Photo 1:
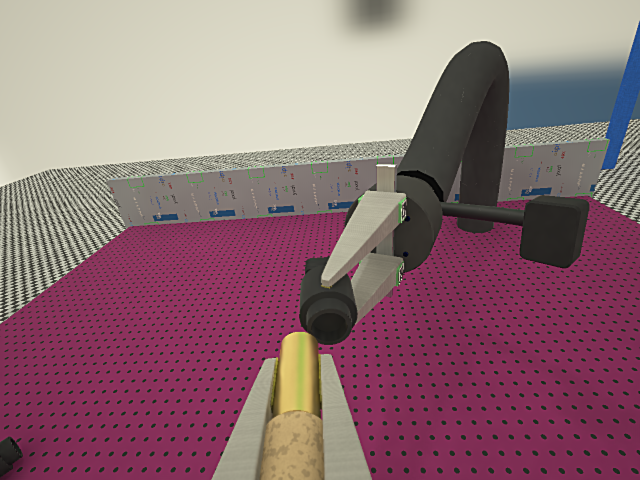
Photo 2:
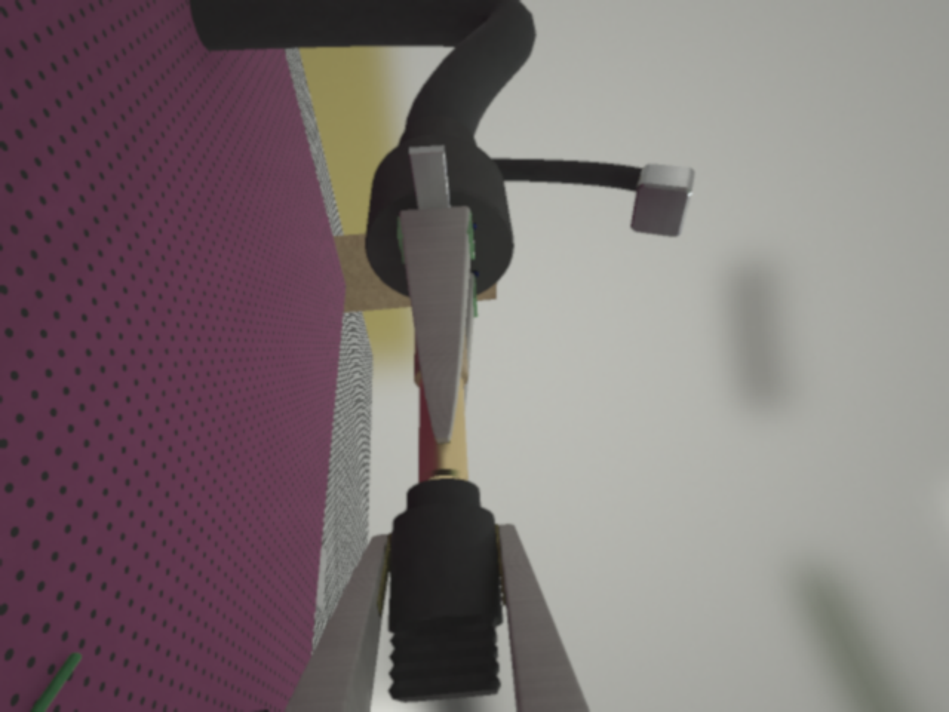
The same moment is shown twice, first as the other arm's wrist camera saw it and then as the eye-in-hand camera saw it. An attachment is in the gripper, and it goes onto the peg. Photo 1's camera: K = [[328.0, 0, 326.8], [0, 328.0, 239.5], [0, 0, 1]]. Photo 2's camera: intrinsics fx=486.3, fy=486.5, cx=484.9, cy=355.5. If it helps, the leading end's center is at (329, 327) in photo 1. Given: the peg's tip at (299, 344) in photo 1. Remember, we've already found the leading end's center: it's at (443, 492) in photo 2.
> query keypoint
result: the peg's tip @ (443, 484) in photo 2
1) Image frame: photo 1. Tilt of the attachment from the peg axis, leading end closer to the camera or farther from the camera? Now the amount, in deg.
0.0°
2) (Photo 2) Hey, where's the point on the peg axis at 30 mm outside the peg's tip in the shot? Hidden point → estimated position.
(445, 565)
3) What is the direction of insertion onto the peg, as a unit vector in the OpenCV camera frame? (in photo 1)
[0.05, 0.41, -0.91]
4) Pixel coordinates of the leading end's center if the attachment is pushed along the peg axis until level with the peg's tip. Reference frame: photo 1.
(330, 339)
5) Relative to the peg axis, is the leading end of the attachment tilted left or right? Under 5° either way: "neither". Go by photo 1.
neither
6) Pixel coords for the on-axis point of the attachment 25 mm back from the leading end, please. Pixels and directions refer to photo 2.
(445, 568)
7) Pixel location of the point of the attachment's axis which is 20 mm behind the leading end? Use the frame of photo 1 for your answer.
(327, 306)
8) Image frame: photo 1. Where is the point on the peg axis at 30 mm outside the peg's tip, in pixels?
(301, 310)
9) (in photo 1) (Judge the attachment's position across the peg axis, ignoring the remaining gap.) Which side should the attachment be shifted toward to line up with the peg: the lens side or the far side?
the far side
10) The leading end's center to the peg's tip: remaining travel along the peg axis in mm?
9.9 mm
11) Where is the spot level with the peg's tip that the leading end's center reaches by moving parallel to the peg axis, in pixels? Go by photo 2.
(442, 466)
